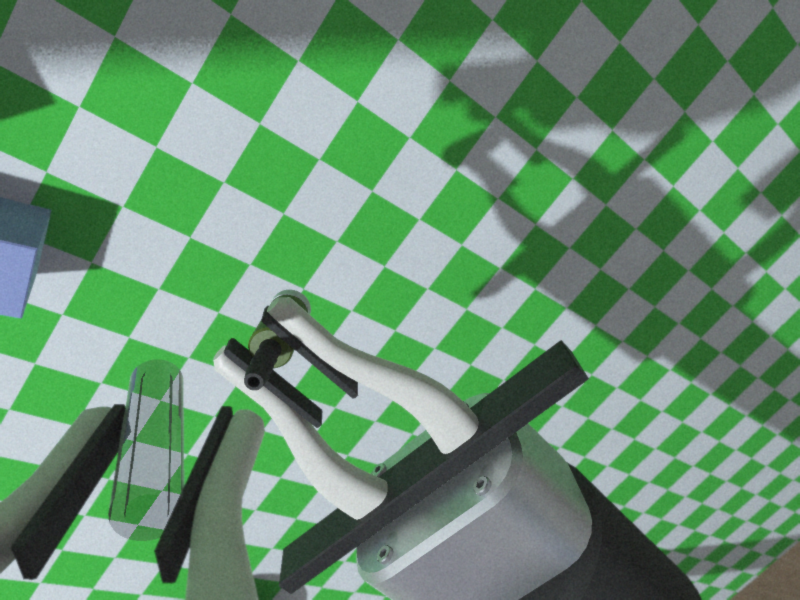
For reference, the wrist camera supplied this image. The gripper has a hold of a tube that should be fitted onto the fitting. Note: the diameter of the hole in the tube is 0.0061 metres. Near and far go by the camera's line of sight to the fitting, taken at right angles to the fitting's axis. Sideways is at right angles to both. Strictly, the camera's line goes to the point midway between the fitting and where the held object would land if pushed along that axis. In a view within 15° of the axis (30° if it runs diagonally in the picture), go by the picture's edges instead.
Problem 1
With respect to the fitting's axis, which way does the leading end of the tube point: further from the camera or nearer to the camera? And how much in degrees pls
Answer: further, 12 degrees

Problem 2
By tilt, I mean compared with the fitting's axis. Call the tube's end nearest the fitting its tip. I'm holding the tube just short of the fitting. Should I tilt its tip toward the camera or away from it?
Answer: Toward the camera.

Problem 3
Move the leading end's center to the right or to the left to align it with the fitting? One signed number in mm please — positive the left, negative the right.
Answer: -17.1

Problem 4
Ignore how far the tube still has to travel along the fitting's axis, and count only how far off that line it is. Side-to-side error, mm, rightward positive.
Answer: -17.1 mm

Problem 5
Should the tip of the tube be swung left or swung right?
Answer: It should be swung right.
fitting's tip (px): [253, 382]
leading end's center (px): [156, 381]
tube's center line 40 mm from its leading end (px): [147, 506]
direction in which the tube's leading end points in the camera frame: [-0.32, -0.34, 0.88]
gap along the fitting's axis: 12.0 mm
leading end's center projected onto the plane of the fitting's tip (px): [178, 355]
